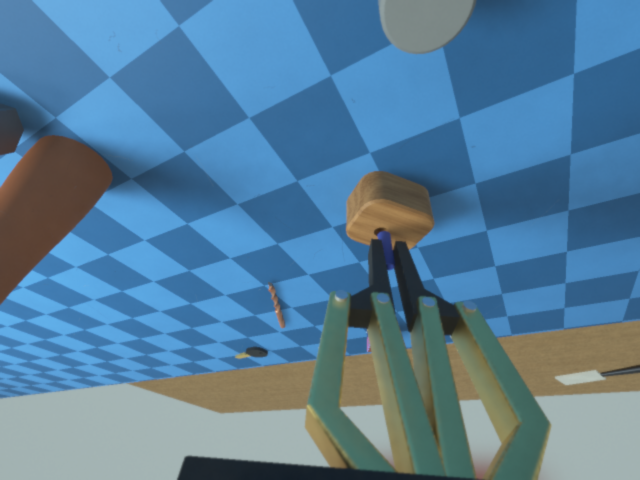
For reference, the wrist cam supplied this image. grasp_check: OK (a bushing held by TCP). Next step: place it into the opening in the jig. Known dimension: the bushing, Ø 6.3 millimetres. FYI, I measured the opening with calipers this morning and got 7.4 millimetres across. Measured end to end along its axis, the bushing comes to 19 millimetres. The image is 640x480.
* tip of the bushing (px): (383, 235)
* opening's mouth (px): (381, 232)
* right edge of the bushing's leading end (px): (390, 234)
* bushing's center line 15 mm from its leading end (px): (387, 259)
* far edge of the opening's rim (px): (381, 236)
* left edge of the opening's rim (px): (373, 232)
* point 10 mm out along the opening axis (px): (382, 248)
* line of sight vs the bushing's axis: 52°
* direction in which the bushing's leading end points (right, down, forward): [0.01, -0.79, 0.62]
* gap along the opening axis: 1.8 mm
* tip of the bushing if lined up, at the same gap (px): (381, 234)
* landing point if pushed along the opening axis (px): (383, 232)

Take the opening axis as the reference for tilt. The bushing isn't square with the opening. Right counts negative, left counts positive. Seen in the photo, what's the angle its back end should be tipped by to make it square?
3°

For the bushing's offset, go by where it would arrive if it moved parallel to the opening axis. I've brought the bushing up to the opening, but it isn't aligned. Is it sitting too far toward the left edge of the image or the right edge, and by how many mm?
The right edge, 1.3 mm

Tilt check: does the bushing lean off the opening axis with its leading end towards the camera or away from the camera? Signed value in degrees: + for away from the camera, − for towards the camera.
-1
